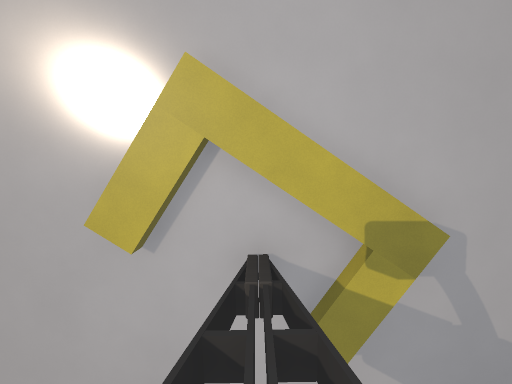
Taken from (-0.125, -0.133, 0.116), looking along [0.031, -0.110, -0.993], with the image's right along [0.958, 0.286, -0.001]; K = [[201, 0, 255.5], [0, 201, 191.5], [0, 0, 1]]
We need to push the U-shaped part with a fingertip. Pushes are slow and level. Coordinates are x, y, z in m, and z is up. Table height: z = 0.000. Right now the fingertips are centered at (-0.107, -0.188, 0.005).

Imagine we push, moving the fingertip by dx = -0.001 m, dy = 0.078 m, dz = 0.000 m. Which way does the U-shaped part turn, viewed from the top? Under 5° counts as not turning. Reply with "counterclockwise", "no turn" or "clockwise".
no turn

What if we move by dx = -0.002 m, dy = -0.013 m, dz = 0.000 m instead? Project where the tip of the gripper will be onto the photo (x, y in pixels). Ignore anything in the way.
(248, 287)
